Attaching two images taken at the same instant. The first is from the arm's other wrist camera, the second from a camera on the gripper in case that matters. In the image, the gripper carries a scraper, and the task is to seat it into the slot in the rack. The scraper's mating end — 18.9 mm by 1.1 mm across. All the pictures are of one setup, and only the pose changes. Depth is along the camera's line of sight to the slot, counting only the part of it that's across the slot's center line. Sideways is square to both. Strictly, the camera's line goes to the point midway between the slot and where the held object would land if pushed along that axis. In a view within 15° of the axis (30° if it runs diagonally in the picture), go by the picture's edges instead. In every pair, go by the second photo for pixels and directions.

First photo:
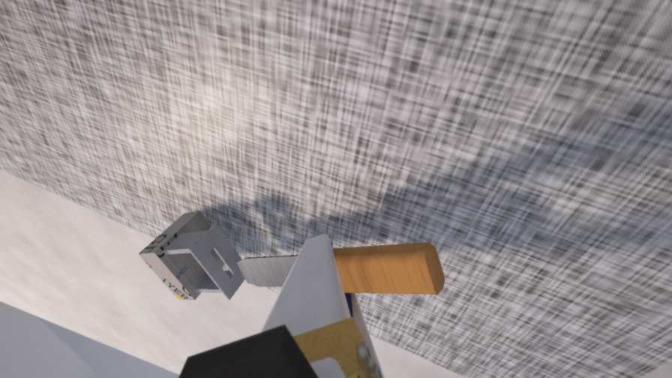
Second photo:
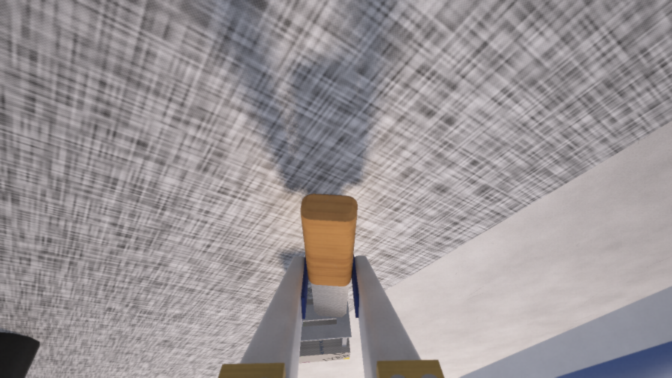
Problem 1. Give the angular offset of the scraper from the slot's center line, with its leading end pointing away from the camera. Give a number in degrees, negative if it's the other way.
0

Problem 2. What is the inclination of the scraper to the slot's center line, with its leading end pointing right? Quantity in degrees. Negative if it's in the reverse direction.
0

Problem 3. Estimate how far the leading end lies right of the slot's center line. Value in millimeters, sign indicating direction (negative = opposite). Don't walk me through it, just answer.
+7

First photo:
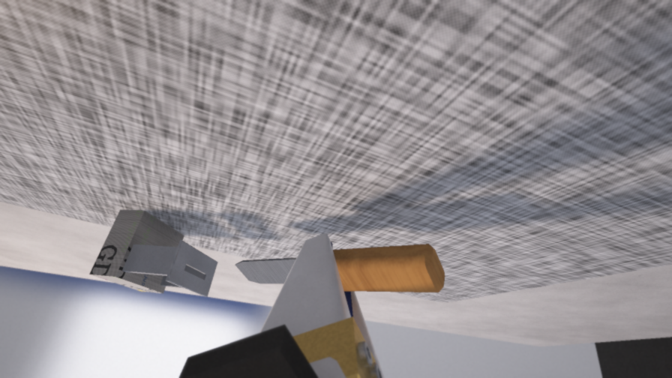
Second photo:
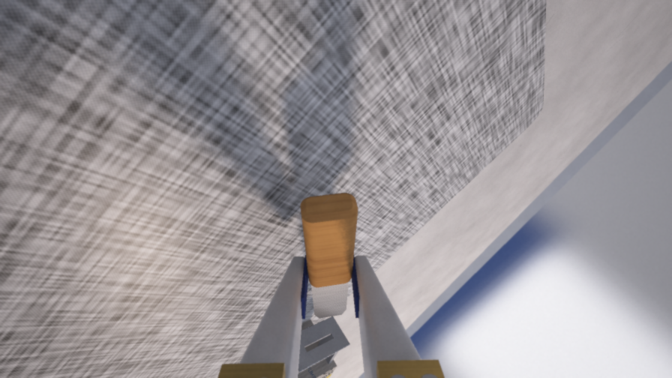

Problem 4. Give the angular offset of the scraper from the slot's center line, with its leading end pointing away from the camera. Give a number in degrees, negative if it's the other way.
+18

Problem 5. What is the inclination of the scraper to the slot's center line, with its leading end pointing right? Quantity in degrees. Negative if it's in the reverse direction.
+10

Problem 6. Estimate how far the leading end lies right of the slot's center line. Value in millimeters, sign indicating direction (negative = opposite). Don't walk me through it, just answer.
-2

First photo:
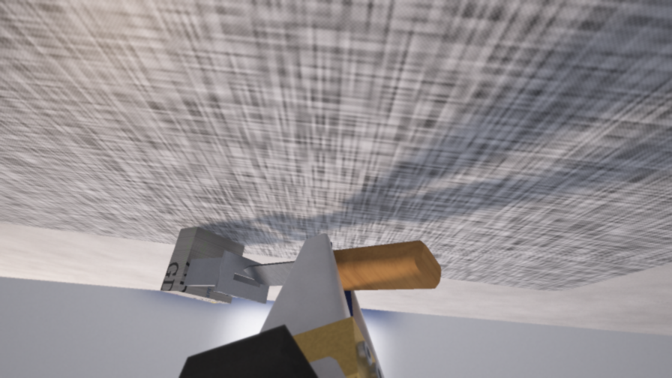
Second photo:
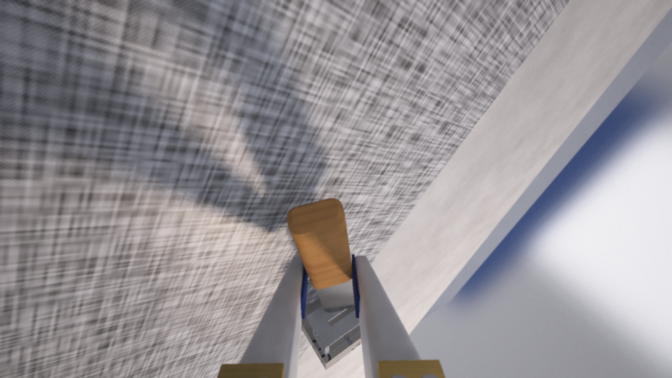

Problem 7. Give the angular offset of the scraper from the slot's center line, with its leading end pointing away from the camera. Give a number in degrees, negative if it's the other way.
+4

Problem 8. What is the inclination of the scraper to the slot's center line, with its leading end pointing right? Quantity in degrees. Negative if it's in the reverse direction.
+6

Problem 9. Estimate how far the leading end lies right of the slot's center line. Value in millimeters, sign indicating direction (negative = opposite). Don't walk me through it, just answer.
-2

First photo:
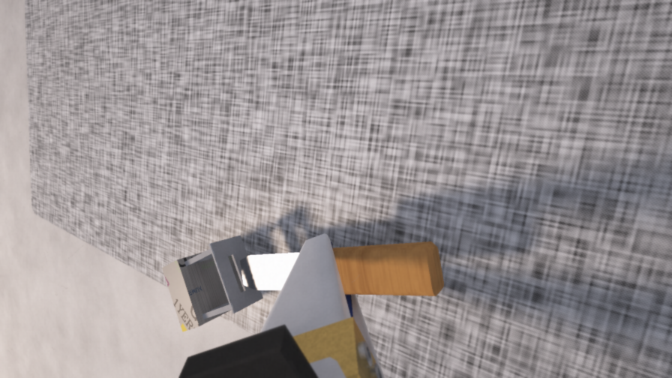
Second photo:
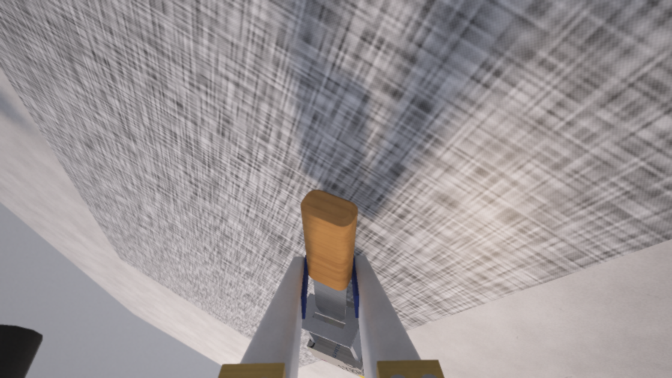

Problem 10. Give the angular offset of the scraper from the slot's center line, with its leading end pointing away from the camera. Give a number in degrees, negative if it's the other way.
+12

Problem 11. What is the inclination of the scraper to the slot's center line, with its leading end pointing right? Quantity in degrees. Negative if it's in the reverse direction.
-9

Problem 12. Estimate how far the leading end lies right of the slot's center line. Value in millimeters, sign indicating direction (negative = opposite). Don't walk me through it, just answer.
+2

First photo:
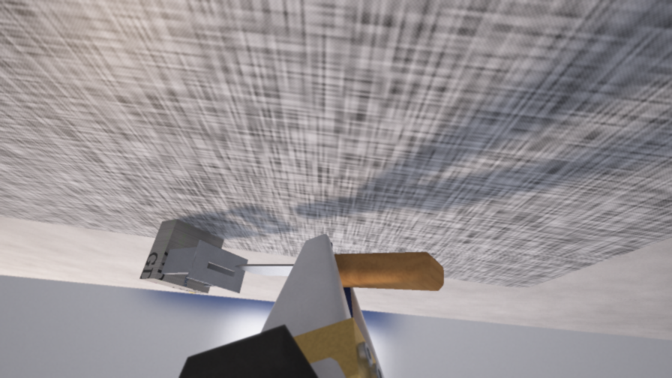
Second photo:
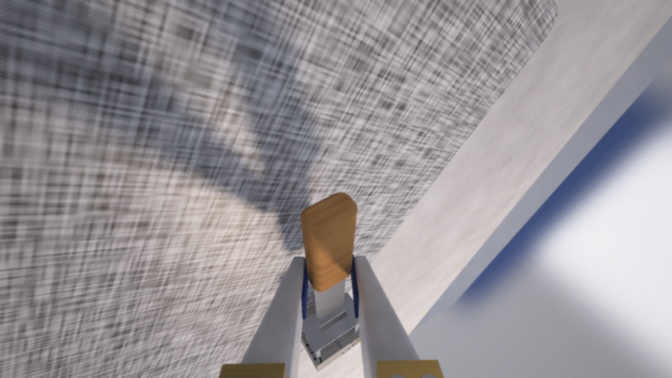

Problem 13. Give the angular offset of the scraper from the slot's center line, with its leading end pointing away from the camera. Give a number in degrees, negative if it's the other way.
+2

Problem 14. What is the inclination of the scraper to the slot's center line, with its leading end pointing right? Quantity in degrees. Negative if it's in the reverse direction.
0

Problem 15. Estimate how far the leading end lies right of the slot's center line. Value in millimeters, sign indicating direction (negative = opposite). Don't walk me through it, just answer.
-2

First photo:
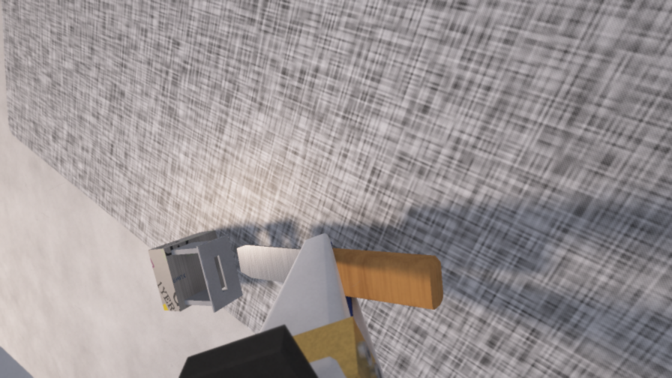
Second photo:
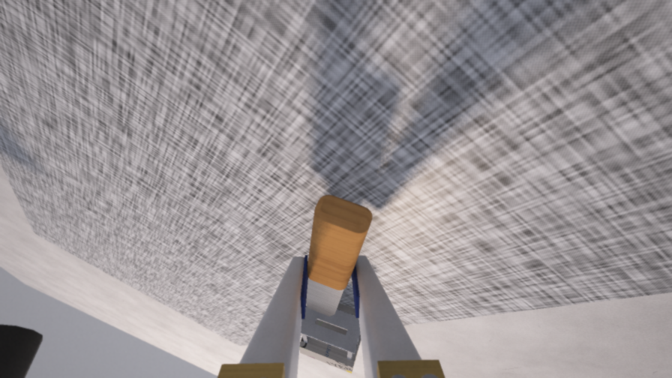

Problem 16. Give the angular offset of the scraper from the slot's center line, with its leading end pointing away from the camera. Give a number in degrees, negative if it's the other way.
+3

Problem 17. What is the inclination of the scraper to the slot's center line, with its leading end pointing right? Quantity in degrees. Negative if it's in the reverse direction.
-6

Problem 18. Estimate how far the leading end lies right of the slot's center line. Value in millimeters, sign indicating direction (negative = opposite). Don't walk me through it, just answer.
-7
